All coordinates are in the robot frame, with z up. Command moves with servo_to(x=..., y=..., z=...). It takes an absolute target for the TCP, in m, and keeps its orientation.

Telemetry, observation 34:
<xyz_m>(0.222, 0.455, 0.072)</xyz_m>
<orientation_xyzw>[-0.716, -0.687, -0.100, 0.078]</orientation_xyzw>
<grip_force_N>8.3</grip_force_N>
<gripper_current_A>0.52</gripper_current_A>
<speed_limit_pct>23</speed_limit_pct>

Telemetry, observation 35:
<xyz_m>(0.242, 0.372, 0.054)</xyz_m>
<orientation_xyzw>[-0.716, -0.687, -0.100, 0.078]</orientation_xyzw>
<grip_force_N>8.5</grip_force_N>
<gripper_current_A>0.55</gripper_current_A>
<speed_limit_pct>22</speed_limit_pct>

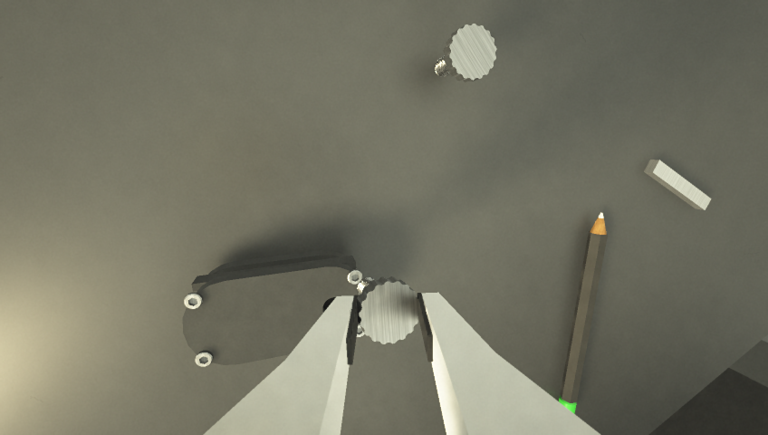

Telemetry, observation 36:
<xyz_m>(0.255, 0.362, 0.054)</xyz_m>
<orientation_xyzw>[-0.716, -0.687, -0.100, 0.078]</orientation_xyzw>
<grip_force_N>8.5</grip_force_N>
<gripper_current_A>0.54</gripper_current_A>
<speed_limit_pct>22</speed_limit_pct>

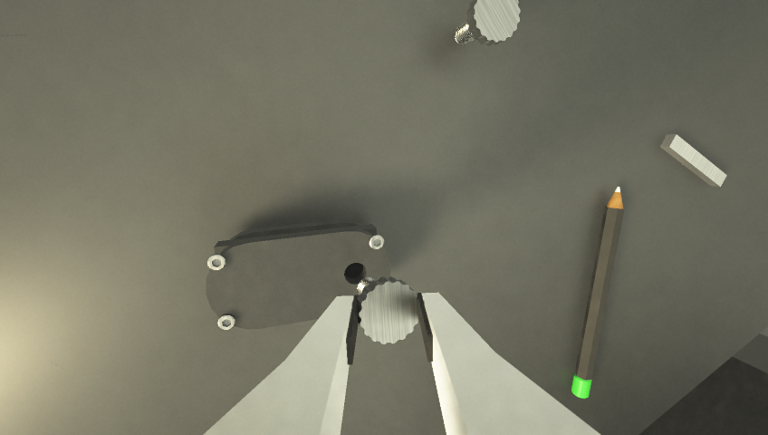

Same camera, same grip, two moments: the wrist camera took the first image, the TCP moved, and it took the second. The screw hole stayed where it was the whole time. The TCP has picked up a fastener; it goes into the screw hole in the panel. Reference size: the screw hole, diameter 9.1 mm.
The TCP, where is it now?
(0.255, 0.362, 0.054)
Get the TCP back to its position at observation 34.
servo_to(x=0.222, y=0.455, z=0.072)
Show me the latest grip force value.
8.5 N
